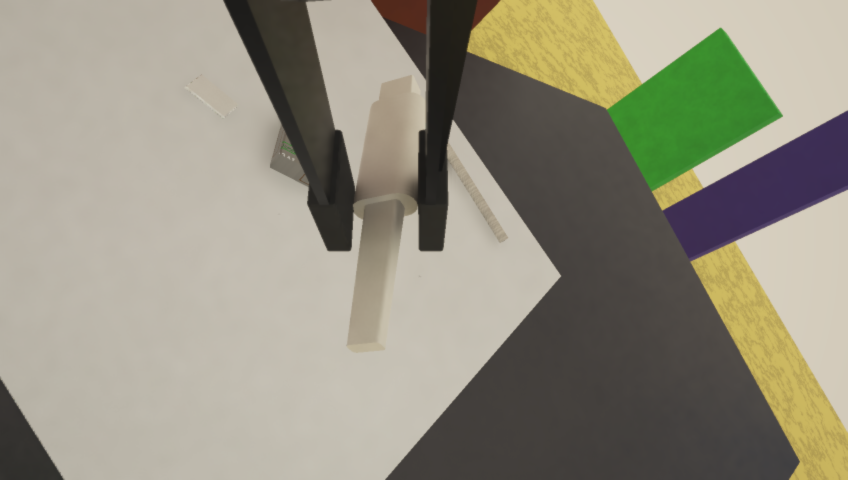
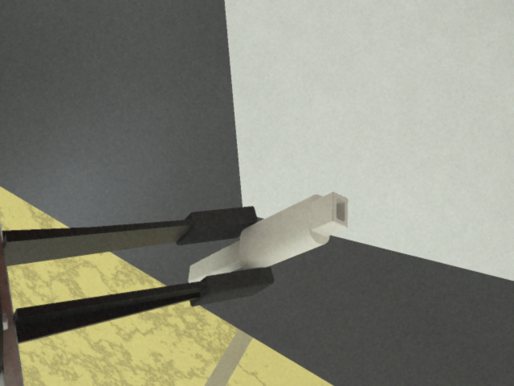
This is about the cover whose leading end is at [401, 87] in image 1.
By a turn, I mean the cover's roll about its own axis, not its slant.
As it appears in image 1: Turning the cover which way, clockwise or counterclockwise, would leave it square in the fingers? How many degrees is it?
21.3° clockwise
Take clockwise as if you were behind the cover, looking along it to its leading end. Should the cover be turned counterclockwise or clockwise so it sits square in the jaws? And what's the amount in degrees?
21.3° clockwise
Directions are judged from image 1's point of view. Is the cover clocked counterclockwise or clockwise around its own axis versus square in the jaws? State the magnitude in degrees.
21.3° counterclockwise
